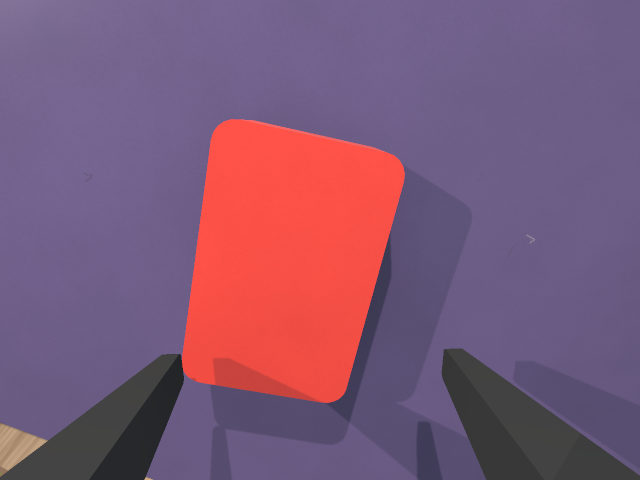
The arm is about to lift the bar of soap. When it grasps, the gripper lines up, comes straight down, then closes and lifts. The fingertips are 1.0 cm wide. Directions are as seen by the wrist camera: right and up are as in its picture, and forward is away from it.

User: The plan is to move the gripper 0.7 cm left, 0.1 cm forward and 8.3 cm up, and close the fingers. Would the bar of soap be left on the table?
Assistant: Yes

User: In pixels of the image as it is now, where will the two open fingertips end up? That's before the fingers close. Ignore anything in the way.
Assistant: (160, 73) and (419, 72)
